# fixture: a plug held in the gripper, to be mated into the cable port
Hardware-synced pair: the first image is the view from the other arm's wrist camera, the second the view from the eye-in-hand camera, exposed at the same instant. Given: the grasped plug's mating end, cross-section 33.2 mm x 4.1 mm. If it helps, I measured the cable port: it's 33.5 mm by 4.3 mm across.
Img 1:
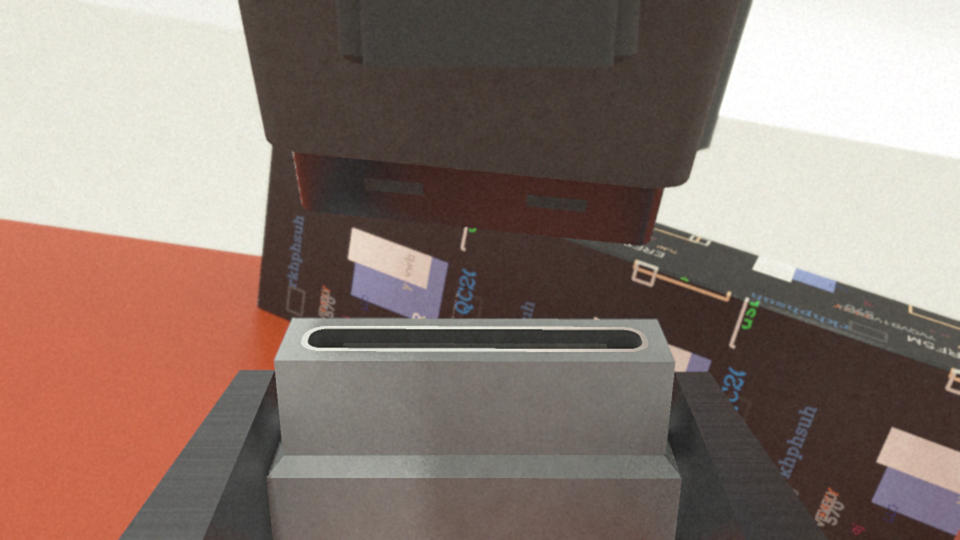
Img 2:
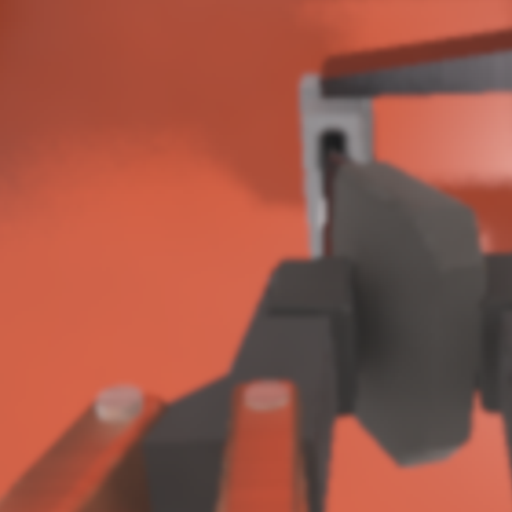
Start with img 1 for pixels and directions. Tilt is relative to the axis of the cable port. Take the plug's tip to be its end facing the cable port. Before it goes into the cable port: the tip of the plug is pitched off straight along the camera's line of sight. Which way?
Away from the lens
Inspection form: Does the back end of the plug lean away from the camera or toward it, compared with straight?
The back end leans 27° toward the camera.
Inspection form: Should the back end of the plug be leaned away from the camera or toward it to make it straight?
The back end should be leaned 27° away from the camera.
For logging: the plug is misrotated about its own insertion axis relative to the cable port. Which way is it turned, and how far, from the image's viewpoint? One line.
clockwise 6 degrees
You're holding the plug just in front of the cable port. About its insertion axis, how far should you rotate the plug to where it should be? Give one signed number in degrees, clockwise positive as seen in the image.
-6°
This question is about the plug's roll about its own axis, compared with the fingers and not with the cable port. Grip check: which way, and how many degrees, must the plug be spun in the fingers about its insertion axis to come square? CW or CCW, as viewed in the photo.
CCW 6°
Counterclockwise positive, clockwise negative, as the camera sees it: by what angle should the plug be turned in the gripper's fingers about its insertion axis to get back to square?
6°
